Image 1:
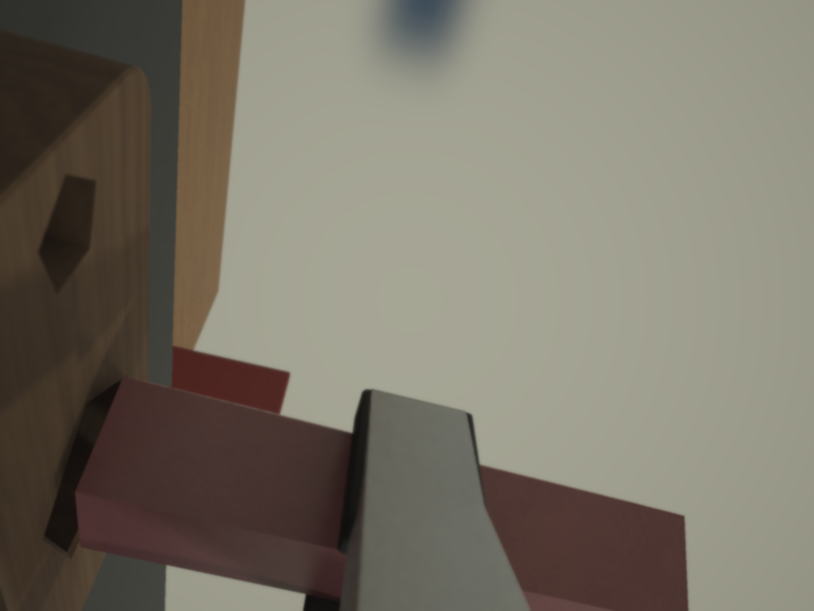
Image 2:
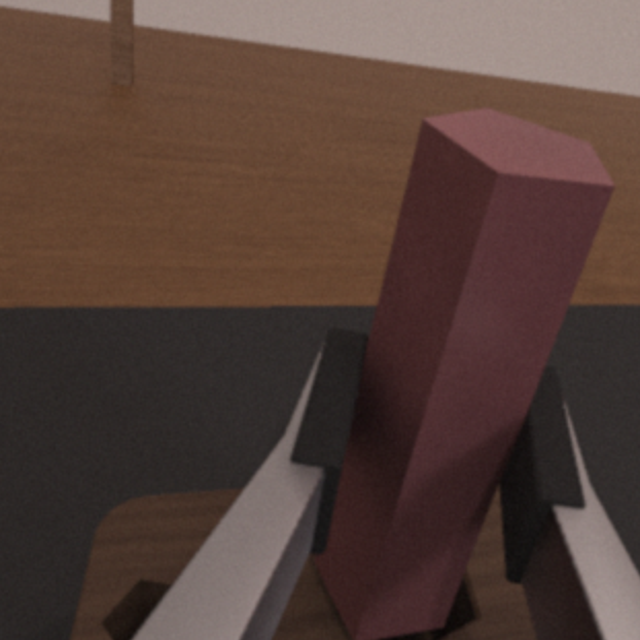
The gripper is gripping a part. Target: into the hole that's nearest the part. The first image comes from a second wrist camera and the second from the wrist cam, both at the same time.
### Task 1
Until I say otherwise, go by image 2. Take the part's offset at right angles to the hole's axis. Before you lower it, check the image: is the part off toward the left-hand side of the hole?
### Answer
Yes
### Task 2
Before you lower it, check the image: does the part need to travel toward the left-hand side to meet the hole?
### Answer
No
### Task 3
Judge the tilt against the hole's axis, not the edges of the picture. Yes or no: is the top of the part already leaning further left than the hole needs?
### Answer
no
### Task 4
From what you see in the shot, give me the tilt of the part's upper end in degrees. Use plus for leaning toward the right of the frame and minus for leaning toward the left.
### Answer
2°
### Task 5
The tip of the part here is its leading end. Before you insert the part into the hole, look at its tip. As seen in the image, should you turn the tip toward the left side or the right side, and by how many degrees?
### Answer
The right side, 2 degrees
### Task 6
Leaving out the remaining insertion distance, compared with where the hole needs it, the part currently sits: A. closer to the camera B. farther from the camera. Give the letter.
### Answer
A
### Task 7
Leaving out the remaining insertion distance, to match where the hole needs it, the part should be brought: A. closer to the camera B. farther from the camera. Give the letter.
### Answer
B
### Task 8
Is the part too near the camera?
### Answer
Yes
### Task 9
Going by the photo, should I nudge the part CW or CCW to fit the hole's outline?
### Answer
Nudge it 16° CCW.
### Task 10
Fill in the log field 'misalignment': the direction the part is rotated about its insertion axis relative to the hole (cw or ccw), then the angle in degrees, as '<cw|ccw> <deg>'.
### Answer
cw 16
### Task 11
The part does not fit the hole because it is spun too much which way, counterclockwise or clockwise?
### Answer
clockwise
